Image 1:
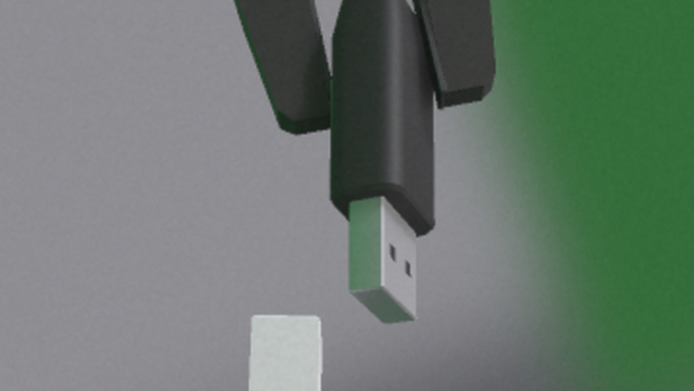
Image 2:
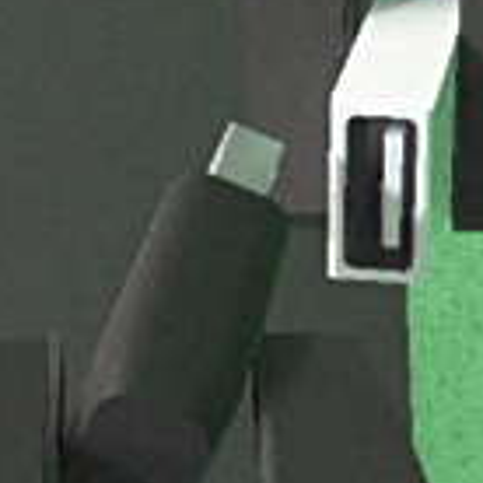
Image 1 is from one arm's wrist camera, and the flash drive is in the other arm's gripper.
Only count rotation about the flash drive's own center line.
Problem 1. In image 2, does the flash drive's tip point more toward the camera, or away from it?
Away
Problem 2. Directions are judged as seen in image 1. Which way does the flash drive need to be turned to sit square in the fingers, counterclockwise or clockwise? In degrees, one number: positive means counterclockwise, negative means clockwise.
-22
